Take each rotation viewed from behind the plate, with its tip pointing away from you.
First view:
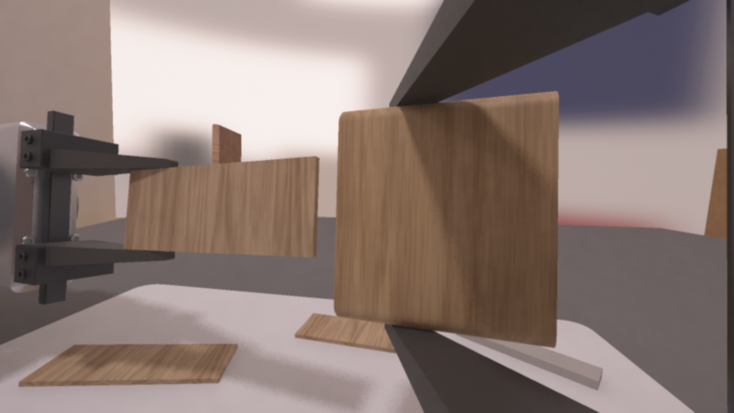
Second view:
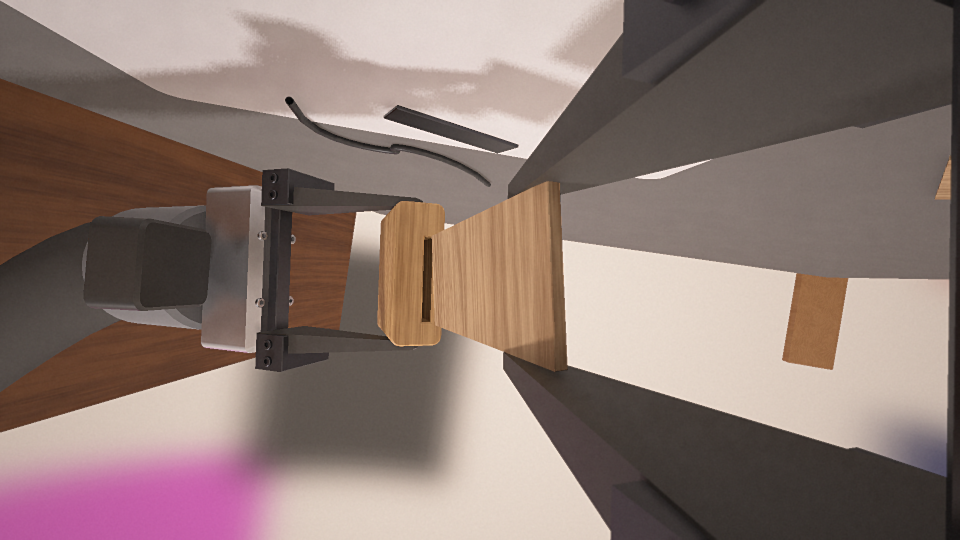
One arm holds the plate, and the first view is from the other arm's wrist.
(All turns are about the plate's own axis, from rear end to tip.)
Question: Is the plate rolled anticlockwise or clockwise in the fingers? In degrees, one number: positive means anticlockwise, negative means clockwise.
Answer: 4
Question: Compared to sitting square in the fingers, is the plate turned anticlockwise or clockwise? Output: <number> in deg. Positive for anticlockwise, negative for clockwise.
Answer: 4
